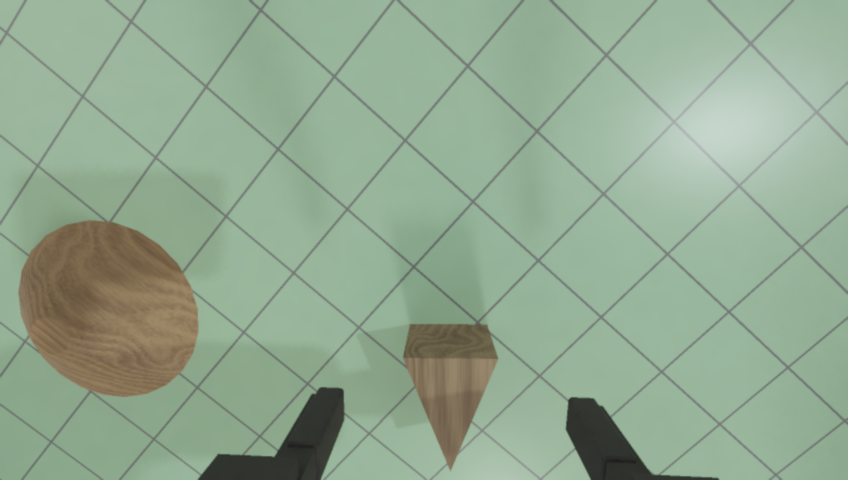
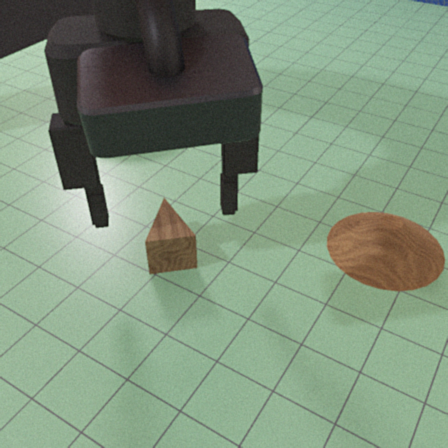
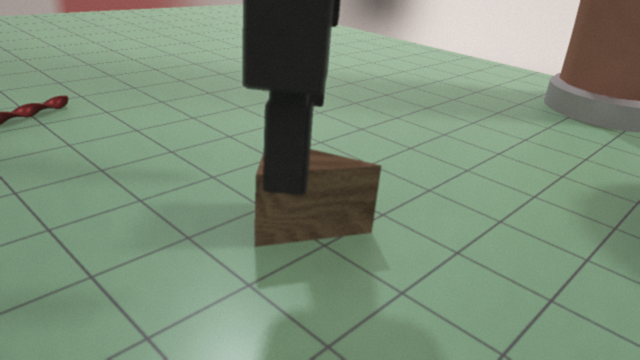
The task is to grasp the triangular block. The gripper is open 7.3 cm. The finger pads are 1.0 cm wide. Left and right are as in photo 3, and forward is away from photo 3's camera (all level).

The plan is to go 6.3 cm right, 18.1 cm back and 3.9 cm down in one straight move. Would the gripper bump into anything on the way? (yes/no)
yes
